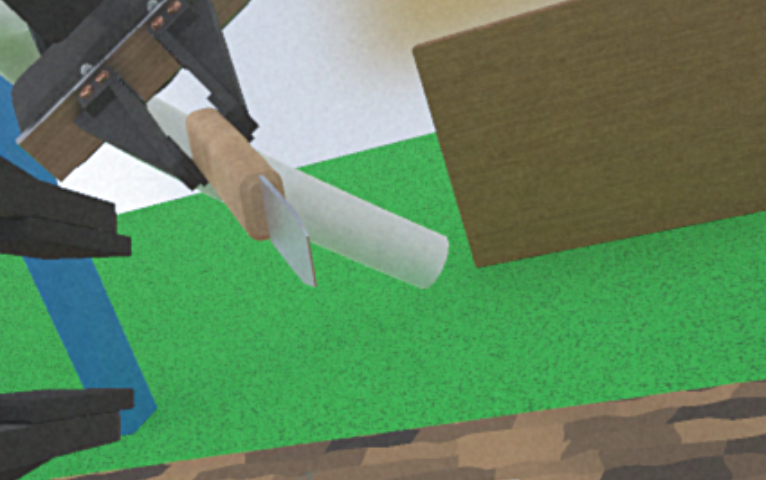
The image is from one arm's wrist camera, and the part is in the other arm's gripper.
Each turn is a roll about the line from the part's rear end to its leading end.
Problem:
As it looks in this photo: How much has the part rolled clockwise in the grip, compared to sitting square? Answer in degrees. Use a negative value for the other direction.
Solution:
31

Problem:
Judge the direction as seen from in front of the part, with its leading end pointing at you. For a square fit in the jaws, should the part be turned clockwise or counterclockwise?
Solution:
Counterclockwise

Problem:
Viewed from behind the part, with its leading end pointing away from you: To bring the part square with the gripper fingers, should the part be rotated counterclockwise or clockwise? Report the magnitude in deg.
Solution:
31° clockwise

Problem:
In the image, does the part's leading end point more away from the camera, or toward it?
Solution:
Toward

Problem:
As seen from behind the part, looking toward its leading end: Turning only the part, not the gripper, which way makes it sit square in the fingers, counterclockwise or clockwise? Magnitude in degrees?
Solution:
31° clockwise
